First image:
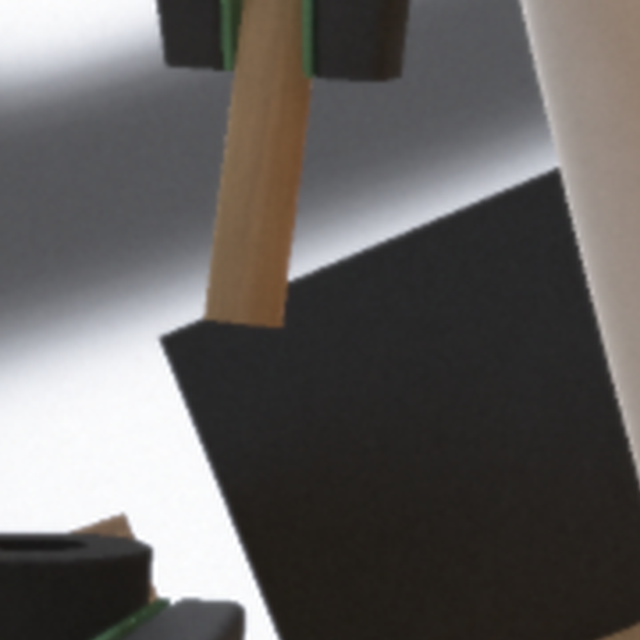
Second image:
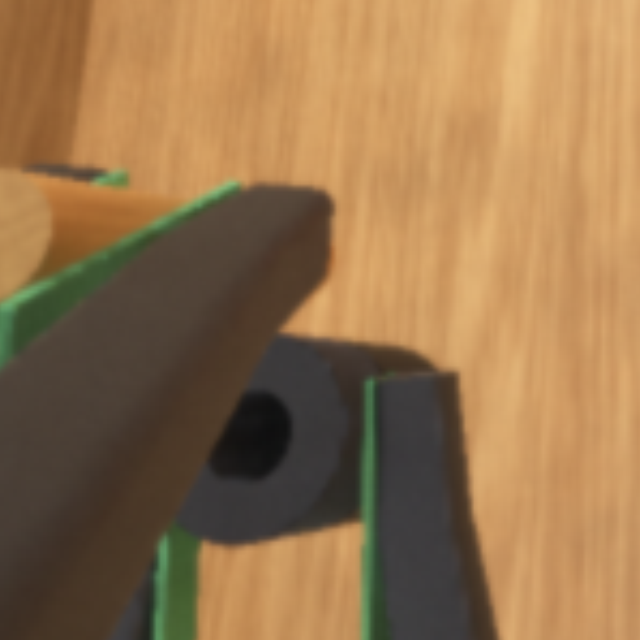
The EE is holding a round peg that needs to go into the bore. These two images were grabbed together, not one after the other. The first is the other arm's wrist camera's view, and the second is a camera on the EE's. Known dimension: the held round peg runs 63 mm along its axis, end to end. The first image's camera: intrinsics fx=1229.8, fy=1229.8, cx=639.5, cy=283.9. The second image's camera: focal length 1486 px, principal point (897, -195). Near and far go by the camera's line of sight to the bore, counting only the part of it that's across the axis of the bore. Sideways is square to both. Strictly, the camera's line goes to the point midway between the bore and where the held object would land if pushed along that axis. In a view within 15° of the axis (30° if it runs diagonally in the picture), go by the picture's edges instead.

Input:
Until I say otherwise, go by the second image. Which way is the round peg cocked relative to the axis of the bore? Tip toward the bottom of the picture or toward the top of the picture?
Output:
Up

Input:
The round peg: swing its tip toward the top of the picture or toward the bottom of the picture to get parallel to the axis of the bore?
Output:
Down

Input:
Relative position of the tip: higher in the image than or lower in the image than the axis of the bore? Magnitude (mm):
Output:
Higher, 19.3 mm

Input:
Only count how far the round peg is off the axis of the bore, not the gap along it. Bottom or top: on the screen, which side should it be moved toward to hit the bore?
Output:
bottom

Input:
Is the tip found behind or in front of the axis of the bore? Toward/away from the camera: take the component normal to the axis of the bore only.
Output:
In front

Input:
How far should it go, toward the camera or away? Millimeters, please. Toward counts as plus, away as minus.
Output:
-12.1 mm

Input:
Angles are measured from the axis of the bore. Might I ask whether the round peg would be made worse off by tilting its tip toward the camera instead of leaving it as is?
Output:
No

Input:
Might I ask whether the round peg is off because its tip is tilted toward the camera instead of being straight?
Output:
No
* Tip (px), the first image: (242, 322)
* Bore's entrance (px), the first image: (33, 544)
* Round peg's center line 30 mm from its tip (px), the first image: (273, 84)
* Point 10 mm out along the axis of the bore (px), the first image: (43, 451)
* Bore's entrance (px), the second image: (248, 436)
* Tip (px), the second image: (292, 262)
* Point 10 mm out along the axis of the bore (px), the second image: (211, 438)
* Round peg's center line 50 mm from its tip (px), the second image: (73, 243)
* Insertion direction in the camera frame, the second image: [0.03, 0.37, 0.93]
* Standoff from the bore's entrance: 26.1 mm
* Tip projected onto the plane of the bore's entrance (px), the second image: (374, 280)
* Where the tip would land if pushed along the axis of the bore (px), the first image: (223, 535)

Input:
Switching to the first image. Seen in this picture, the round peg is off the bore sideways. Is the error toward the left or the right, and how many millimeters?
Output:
Toward the right, 20.1 mm
